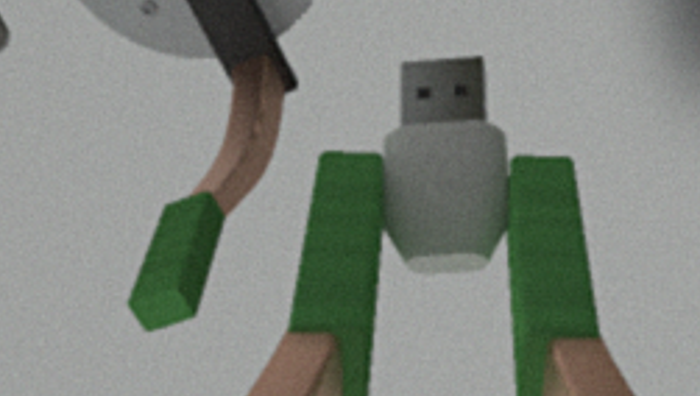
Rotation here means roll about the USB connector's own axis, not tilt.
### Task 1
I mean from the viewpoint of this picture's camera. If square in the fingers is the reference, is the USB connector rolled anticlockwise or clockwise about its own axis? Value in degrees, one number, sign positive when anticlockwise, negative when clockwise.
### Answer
7.4
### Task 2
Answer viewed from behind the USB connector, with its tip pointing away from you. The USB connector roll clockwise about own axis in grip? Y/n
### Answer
No
